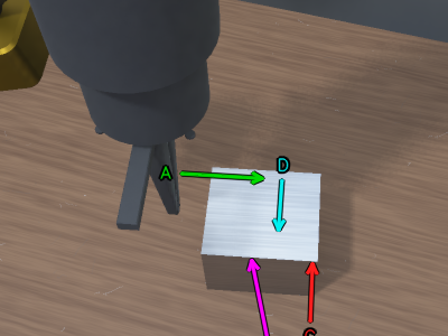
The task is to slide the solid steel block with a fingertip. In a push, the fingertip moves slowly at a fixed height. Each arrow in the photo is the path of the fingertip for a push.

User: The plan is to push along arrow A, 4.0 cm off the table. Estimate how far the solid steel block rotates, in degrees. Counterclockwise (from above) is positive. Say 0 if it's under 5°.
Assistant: -30
